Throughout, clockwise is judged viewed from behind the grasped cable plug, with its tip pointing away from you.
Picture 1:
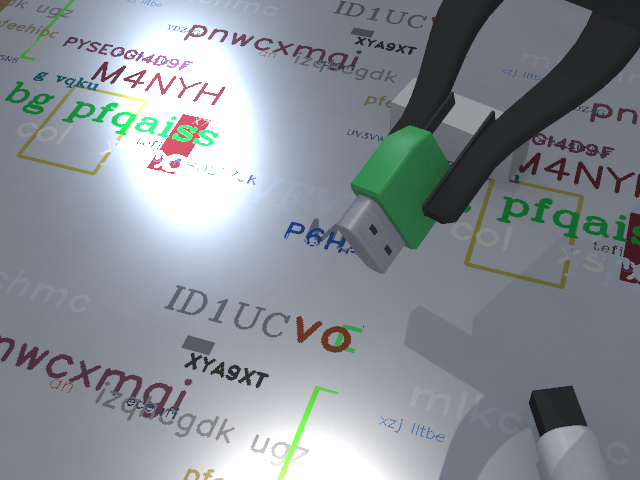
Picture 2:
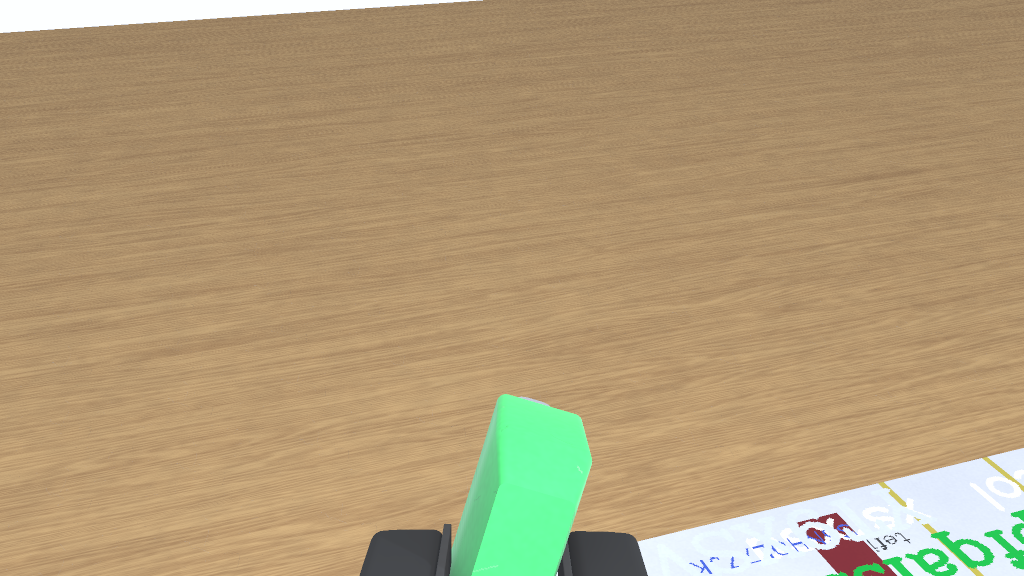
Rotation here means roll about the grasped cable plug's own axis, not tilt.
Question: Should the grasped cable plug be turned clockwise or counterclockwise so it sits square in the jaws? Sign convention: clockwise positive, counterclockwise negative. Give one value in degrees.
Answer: -16
